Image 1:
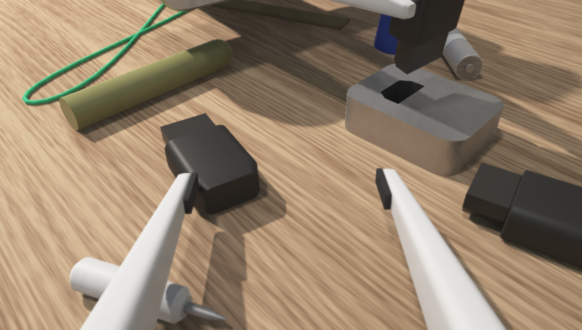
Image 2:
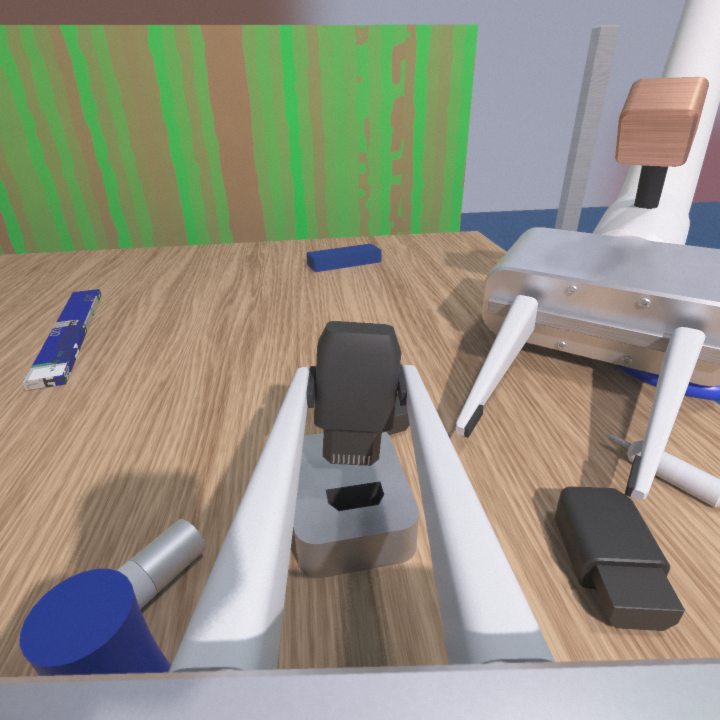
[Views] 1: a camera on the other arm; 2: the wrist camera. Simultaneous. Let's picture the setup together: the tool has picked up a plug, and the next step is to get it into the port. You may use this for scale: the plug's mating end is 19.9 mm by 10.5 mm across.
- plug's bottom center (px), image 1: (415, 59)
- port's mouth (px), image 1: (400, 90)
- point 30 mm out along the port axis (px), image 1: (411, 23)
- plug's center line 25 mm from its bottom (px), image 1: (429, 4)
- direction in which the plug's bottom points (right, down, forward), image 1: [-0.01, 0.66, 0.75]
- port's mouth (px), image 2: (355, 496)
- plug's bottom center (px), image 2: (350, 456)
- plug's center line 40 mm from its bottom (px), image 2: (358, 349)
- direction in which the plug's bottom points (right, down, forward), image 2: [-0.07, 0.93, 0.35]
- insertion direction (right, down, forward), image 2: [0.01, 0.87, 0.49]
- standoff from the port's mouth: 15.4 mm
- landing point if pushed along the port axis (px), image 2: (351, 489)
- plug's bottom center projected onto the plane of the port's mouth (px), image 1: (409, 92)
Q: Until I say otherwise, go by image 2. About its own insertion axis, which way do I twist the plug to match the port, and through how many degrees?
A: Counterclockwise, through 10 degrees.
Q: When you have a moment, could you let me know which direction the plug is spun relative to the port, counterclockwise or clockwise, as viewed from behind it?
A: Clockwise
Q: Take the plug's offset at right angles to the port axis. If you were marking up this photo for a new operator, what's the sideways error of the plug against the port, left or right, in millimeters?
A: Left, 1.4 mm
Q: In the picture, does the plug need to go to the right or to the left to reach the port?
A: It needs to go to the right.
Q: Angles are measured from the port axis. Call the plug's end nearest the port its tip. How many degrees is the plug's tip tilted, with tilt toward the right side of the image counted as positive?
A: -5°
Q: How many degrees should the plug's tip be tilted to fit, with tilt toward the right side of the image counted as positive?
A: 5°
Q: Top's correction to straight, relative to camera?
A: 9° toward the camera.
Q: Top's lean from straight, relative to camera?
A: 9° away from the camera.
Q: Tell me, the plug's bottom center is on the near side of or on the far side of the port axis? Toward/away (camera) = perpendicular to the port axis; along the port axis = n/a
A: far side
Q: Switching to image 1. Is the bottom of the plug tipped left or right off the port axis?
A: left
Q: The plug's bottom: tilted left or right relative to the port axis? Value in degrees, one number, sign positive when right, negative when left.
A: -4
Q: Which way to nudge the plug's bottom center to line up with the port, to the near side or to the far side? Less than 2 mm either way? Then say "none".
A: none
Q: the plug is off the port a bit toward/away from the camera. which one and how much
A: toward, 1.2 mm
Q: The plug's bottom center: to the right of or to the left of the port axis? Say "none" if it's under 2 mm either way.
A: right
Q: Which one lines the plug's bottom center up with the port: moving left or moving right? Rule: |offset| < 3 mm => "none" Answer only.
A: left
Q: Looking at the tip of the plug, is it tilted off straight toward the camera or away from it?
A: Away
